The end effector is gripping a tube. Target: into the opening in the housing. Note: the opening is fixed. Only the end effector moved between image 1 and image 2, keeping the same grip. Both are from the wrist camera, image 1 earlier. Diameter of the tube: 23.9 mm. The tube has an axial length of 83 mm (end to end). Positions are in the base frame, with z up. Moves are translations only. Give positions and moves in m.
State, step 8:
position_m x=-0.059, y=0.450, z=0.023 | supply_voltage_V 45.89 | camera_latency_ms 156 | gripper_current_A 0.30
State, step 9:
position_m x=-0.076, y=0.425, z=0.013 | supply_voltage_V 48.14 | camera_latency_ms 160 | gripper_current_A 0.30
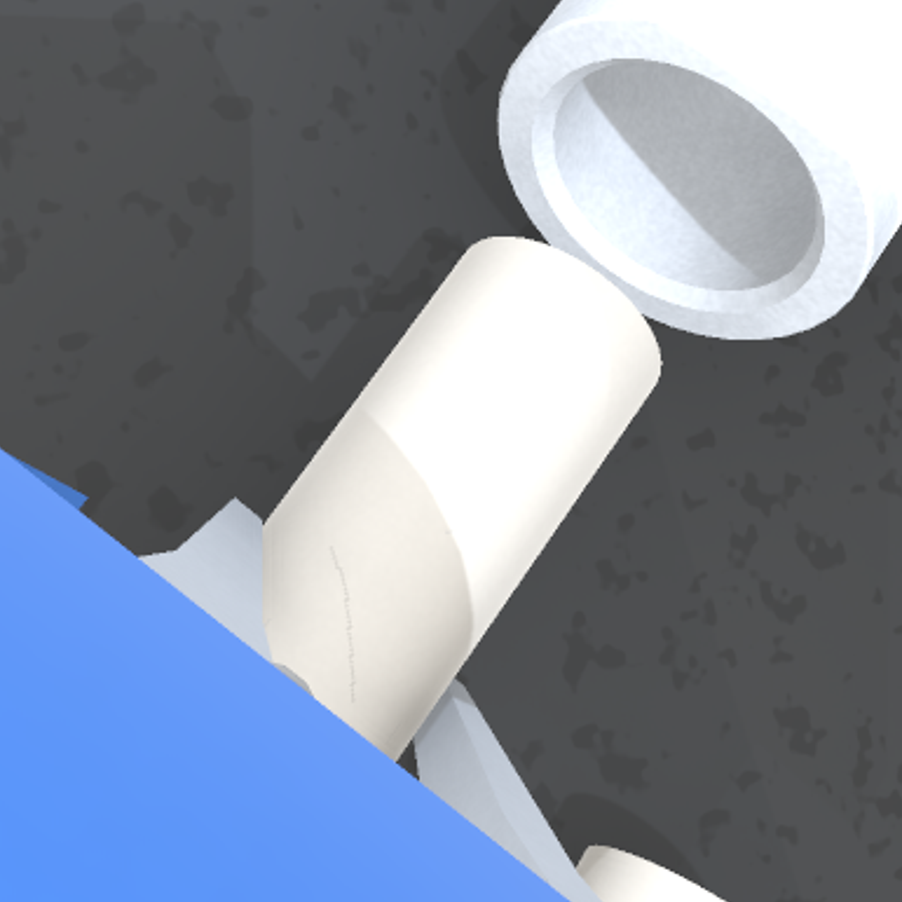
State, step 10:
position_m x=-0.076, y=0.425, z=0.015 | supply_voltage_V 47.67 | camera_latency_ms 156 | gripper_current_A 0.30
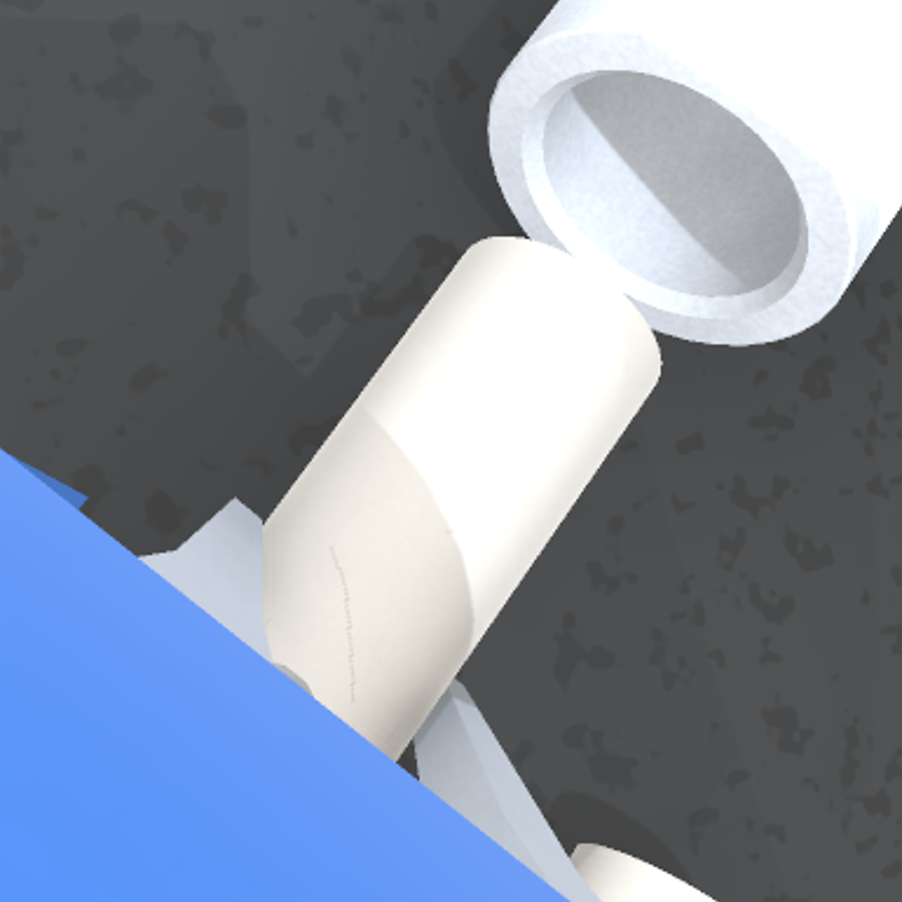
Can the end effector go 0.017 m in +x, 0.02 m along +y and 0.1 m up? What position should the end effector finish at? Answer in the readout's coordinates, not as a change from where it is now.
x=-0.059, y=0.445, z=0.115
